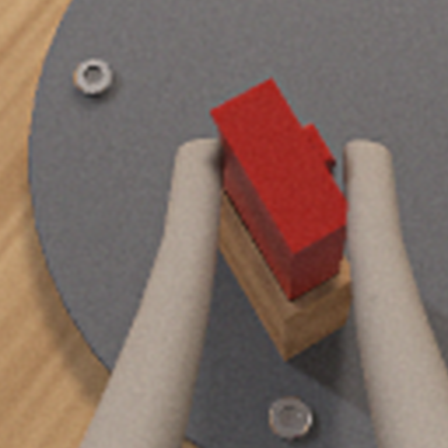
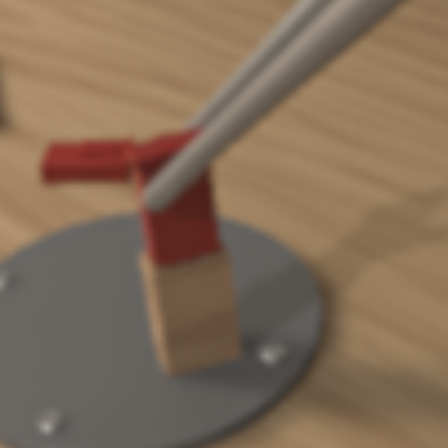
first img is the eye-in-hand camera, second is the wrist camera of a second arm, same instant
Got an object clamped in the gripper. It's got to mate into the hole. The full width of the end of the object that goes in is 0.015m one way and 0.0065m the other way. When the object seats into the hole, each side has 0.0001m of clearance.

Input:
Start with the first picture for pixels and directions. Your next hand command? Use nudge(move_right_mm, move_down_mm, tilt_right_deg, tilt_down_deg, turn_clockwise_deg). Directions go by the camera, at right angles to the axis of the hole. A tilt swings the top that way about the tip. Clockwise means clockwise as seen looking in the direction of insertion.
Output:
nudge(-0.1, 0.0, 0, 0, -1)

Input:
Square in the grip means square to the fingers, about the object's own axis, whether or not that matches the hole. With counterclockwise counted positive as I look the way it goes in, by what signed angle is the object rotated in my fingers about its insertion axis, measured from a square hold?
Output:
30.5°

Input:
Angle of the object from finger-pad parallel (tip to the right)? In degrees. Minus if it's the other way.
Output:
0.0
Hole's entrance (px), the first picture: (281, 231)
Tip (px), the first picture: (281, 230)
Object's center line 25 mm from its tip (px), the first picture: (282, 170)
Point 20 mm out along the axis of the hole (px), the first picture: (281, 184)
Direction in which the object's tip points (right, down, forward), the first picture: [-0.03, 0.40, 0.91]
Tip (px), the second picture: (184, 253)
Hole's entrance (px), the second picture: (184, 254)
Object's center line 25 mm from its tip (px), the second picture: (170, 153)
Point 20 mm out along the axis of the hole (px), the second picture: (173, 175)
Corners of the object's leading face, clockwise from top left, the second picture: (147, 254), (212, 236), (221, 252), (155, 270)
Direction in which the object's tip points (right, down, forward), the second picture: [0.15, 0.75, 0.65]
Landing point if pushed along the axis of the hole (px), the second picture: (184, 253)
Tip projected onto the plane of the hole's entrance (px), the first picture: (281, 230)
